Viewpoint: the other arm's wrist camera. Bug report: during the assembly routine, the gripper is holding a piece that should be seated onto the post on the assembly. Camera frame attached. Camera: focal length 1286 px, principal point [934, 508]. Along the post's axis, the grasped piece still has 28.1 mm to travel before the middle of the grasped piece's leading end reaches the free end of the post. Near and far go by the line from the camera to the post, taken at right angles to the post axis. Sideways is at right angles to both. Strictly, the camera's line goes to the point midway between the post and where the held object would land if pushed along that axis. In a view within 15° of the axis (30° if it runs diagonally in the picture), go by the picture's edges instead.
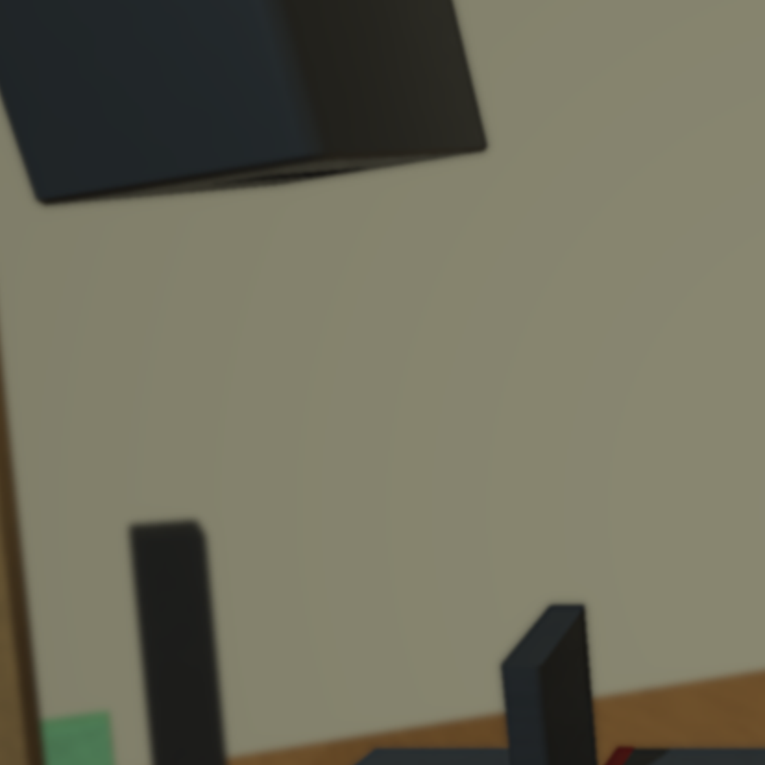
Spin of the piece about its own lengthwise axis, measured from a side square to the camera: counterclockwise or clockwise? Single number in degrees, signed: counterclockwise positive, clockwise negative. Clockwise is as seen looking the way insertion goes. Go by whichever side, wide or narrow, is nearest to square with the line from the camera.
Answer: -27
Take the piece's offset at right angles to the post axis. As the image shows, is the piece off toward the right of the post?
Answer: No
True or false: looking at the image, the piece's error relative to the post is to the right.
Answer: False
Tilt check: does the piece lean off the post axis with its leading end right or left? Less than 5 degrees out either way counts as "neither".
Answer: right
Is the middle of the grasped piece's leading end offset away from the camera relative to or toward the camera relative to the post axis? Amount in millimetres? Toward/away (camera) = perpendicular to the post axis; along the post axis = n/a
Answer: toward, 0.5 mm
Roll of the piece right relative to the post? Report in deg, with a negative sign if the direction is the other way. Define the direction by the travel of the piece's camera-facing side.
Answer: -1
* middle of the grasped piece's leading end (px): [295, 175]
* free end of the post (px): [545, 632]
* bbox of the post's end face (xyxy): [497, 602, 587, 666]
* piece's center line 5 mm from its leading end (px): [268, 78]
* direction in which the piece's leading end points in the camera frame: [0.15, 0.95, 0.28]
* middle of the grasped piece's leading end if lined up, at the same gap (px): [503, 173]
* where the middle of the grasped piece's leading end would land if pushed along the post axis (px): [360, 660]
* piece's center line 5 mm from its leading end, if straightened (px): [282, 77]
